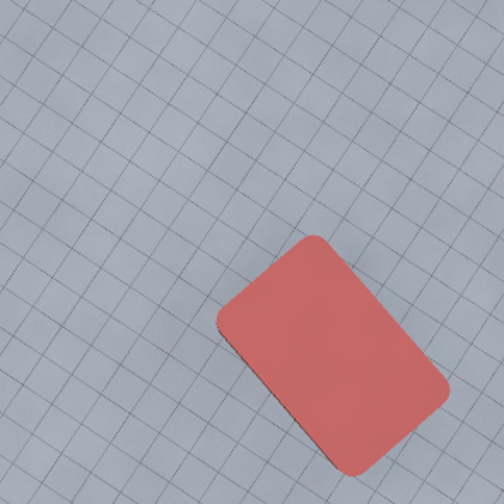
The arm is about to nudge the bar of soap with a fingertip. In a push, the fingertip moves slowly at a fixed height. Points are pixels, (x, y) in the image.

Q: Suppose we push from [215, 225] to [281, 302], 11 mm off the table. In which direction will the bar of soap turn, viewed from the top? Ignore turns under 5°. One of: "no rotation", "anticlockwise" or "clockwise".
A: no rotation
